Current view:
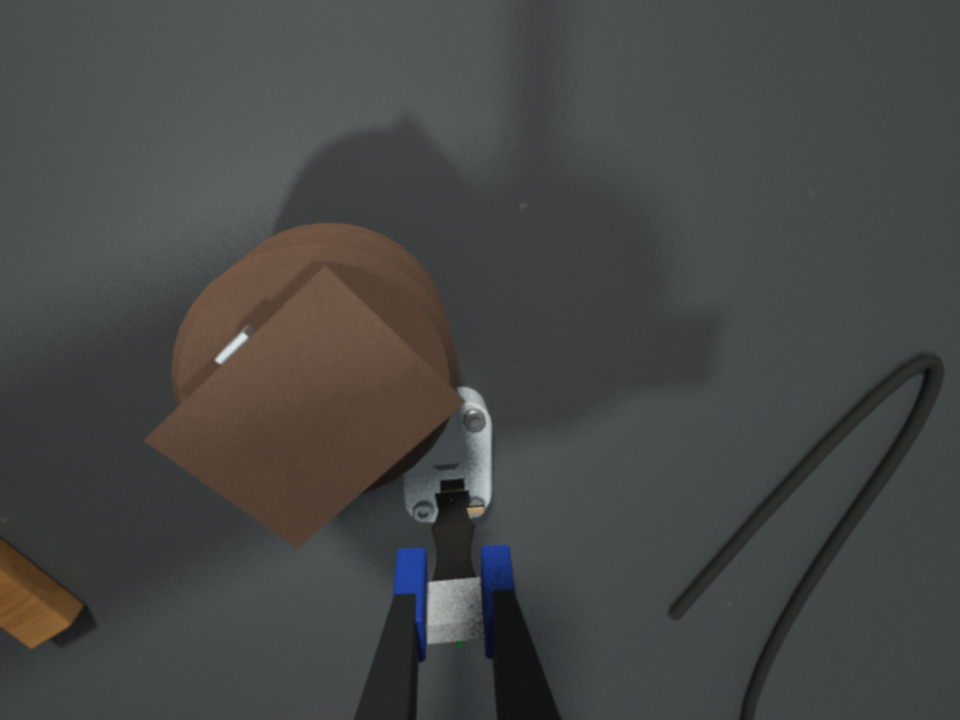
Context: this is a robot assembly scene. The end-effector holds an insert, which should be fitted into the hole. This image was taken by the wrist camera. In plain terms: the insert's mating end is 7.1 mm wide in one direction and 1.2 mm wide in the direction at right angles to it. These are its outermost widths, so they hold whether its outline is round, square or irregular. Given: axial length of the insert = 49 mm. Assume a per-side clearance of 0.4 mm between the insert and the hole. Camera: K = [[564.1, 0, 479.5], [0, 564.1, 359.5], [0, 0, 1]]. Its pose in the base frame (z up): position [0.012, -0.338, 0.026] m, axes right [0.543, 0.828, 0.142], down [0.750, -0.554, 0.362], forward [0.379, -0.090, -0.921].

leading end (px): (452, 480)
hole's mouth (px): (446, 467)
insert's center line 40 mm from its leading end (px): (454, 596)
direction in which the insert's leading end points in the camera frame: [-0.05, -0.47, 0.88]
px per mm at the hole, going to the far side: 2.8
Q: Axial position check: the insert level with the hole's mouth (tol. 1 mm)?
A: no
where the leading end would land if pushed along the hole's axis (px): (448, 460)
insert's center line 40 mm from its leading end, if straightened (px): (469, 580)
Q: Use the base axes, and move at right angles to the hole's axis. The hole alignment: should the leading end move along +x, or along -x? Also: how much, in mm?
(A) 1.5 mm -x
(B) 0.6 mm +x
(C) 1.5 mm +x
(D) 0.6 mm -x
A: C
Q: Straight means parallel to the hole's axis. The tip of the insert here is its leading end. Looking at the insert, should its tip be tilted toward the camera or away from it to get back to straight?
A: away
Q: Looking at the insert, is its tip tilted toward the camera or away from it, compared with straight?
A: toward
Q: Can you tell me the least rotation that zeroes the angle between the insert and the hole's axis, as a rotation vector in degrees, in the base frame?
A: [-8, -3, 0]
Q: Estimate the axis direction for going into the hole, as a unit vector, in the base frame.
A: [0.00, 0.00, -1.00]
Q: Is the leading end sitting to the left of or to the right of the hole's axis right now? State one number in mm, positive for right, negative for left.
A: 1.1
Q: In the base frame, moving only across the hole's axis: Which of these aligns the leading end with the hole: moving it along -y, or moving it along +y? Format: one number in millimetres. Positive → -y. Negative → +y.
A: 2.0
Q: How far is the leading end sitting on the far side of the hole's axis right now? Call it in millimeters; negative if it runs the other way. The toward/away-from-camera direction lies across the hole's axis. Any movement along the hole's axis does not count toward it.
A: -2.3
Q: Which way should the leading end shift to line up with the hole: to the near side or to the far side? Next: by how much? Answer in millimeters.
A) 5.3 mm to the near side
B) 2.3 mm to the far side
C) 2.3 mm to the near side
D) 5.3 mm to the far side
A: B
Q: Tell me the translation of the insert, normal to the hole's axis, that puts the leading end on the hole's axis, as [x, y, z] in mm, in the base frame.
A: [1.5, -2.0, 0.0]
